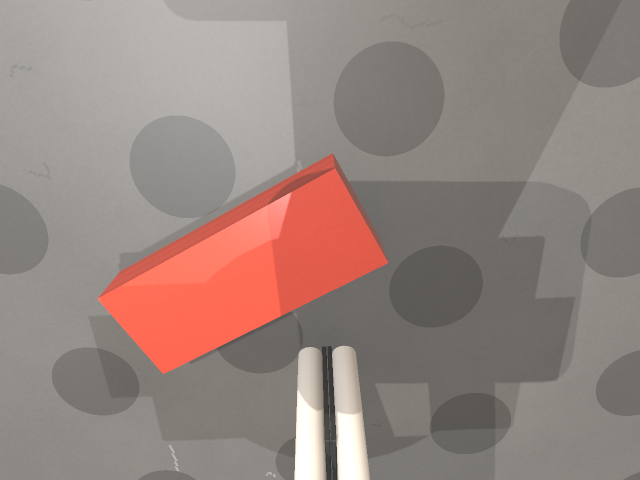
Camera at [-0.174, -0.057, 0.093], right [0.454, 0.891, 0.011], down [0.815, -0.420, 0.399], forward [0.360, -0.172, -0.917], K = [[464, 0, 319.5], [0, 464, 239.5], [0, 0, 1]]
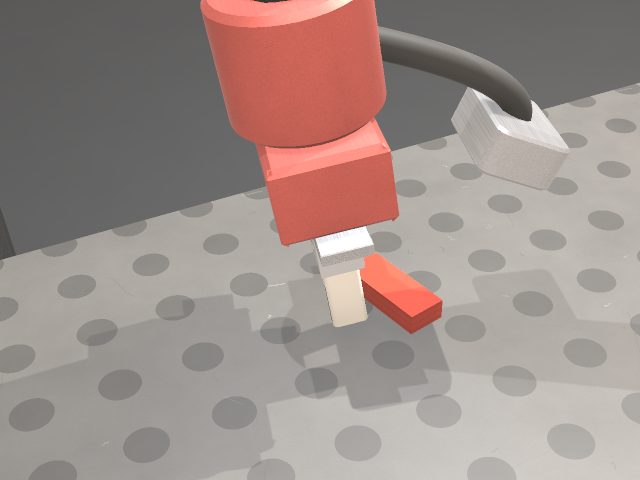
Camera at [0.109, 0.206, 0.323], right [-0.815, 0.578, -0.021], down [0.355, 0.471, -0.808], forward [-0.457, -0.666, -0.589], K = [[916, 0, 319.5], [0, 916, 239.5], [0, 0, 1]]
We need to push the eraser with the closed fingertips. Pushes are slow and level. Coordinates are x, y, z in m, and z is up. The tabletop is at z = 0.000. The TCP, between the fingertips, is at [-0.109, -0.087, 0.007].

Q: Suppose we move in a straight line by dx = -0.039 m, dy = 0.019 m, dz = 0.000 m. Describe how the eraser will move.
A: It slides, and turns counterclockwise by about 40° (seen from above).

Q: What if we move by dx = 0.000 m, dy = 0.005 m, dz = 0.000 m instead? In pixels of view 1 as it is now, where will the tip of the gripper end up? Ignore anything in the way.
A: [349, 366]

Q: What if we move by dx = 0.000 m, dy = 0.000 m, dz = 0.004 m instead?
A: [328, 387]

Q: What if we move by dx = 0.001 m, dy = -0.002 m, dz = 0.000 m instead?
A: [320, 381]

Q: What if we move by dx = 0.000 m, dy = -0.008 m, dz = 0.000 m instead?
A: [298, 386]
